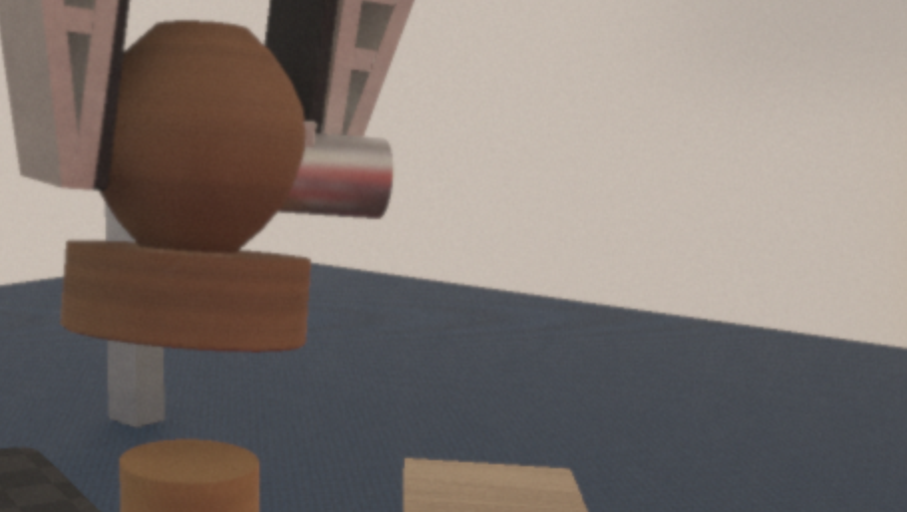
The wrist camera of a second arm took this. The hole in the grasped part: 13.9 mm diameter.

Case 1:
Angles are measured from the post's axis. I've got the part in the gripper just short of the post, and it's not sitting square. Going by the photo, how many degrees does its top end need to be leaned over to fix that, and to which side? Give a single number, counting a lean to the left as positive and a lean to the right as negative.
4.7°

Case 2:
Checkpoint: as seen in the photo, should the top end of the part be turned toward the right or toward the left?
left

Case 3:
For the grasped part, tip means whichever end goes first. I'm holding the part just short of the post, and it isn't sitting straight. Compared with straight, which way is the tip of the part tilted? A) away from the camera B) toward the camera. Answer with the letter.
B

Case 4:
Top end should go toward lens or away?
toward

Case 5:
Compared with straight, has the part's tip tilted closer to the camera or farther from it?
Closer to the camera.

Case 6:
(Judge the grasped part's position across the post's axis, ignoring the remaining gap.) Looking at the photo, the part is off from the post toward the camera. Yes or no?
No

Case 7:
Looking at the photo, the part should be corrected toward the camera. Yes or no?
Yes
